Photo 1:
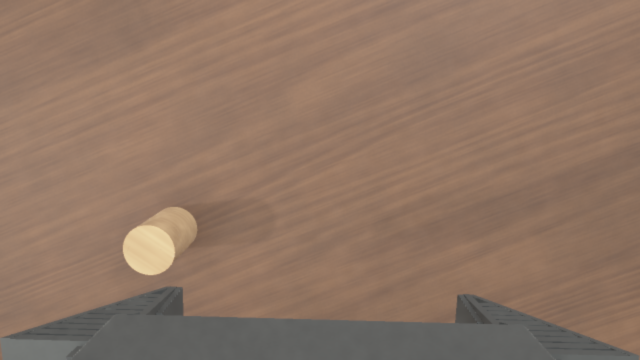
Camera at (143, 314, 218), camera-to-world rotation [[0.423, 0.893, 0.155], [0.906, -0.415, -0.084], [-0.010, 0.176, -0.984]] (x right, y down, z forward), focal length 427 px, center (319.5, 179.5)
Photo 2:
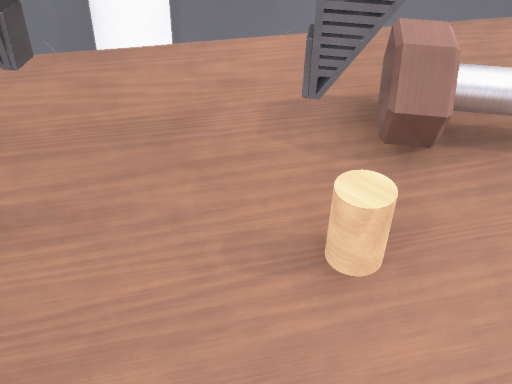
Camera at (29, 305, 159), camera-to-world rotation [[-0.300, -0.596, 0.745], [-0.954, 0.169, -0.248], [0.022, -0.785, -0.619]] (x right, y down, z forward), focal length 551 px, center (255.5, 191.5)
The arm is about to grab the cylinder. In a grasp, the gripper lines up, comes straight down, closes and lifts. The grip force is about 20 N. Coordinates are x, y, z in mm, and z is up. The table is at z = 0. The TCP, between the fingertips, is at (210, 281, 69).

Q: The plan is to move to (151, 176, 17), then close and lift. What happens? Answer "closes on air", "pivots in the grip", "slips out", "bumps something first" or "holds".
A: bumps something first

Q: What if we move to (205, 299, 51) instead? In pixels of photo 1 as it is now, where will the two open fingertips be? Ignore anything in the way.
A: (230, 254) and (479, 261)

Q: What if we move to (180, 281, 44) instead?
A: (168, 214) and (410, 220)

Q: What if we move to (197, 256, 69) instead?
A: (108, 299) and (380, 306)
